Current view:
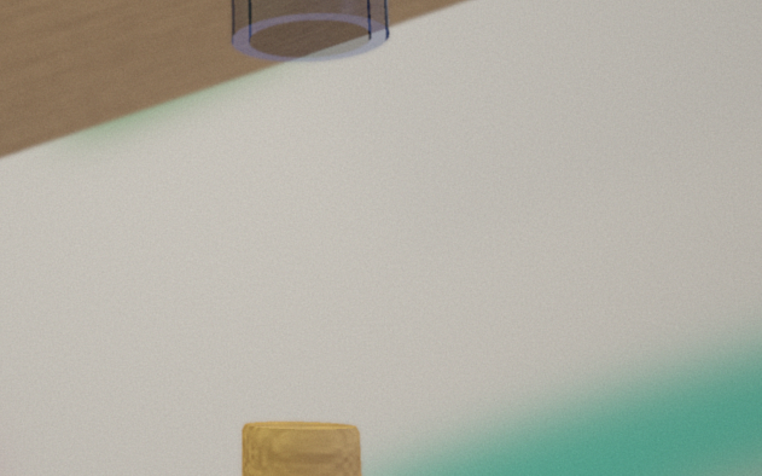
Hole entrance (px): [309, 40]
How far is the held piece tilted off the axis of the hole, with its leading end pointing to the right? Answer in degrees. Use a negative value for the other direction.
0
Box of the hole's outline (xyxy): [249, 19, 371, 57]
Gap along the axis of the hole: 45.8 mm
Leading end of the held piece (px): [300, 425]
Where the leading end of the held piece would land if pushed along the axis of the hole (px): [289, 41]
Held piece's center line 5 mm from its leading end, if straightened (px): [301, 472]
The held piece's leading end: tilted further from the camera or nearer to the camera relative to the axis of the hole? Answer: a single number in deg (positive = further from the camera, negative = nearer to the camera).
4
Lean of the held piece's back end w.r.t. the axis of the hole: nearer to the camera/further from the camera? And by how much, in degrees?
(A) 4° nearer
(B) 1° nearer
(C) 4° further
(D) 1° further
A
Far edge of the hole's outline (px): [309, 57]
